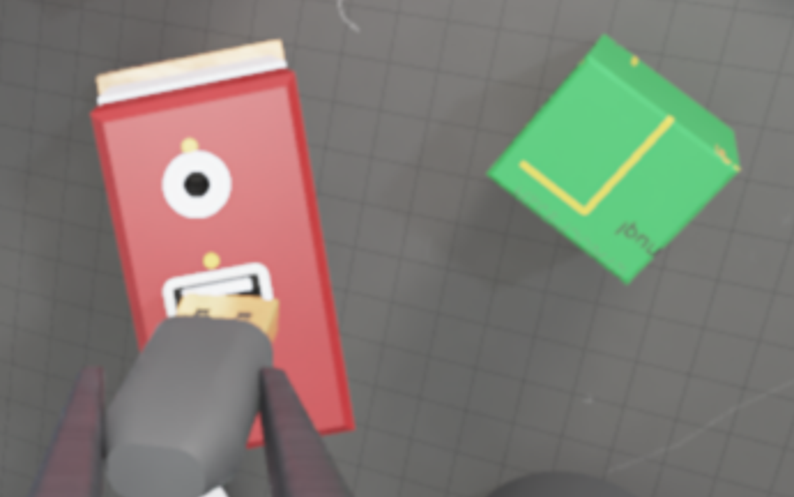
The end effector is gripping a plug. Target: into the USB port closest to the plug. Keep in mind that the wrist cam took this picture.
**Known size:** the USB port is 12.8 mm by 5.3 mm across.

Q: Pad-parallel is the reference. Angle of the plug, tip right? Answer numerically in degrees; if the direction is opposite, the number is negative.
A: 15
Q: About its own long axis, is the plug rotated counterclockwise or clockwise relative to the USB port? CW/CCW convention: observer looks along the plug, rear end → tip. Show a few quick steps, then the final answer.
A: Across its tip, its midline runs from (186, 306) to (278, 314)
Matched to the USB port, that would run from (187, 315) to (277, 306)
So it's rolled about 12° clockwise
Final answer: Clockwise
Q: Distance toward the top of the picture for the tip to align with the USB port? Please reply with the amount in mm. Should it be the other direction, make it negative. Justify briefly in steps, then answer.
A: Tip at (232, 310), USB port at (218, 297)
Gap along the axis ≈ 16.7 mm
Pushed straight in, it lands at (227, 282)
Its miss has a component of 14.4 px toward the top of the picture
Scale that way ≈ 6.83 px/mm
Offset = 14.4 / 6.83 = 2.1 mm
Final answer: -2.1
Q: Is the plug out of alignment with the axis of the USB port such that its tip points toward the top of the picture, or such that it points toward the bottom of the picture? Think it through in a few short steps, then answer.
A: Tip at (232, 310)
30 mm back along its center line: (178, 424)
If it were straight, that would be at (242, 379)
The difference has a component of 50.4 px toward the bottom of the picture
At about 8.99 px/mm, that's 50.4 / 8.99 = 5.6 mm
Its rear end leans asin(5.6 / 30) = 11° that way, so its tip points toward the top of the picture
Final answer: Up
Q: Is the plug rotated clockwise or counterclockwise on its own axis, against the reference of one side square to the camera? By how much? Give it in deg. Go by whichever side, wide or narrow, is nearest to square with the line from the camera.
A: Counterclockwise, 22°
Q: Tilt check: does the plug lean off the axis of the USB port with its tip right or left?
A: Right
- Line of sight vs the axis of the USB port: 13°
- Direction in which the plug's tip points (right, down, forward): [0.26, -0.39, 0.88]
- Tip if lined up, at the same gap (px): (221, 326)
